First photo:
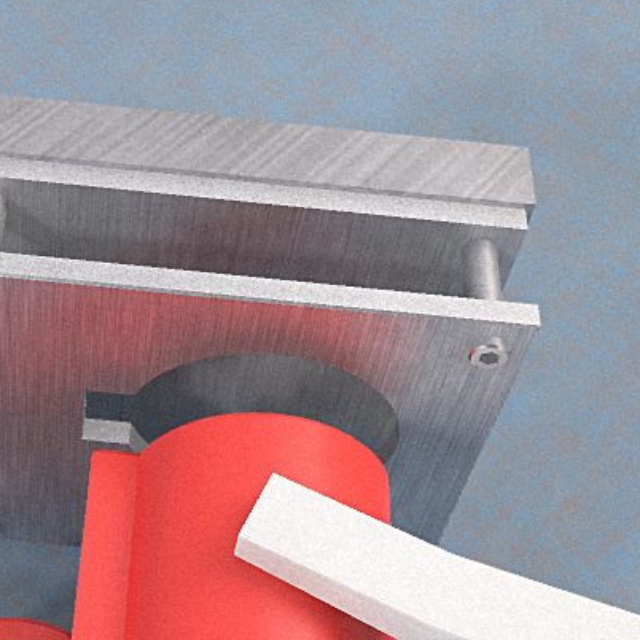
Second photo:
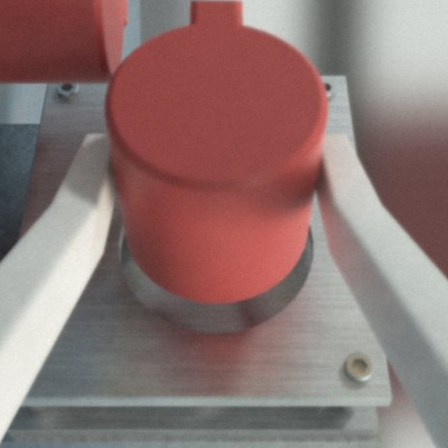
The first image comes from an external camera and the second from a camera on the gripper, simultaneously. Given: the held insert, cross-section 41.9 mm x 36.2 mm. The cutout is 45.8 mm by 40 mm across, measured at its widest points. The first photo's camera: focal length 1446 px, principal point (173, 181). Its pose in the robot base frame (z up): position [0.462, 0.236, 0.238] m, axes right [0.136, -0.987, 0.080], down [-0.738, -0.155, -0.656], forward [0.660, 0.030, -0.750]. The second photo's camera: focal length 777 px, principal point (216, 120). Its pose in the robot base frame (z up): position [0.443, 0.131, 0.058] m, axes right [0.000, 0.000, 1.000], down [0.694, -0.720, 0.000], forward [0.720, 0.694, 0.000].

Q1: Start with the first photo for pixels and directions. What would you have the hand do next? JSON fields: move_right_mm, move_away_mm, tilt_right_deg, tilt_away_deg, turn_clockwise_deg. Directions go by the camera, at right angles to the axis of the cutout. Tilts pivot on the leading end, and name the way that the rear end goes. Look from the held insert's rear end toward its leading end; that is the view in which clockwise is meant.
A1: {"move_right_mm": 0.0, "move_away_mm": 0.0, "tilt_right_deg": 0, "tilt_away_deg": 0, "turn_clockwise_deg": 0}
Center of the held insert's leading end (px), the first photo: (259, 477)
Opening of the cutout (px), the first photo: (260, 432)
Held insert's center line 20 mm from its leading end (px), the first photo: (256, 610)
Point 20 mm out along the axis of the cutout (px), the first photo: (257, 559)
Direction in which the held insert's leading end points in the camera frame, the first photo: [0.06, -0.75, 0.66]
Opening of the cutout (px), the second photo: (216, 241)
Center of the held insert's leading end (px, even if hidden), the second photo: (216, 222)
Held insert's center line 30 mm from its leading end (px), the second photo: (216, 127)
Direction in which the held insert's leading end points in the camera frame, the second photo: [0.00, 0.64, 0.77]
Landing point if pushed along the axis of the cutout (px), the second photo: (216, 241)
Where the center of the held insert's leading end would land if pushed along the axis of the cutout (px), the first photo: (260, 432)
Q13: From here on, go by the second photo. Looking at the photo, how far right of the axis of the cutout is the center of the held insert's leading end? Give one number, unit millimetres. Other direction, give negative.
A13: 0
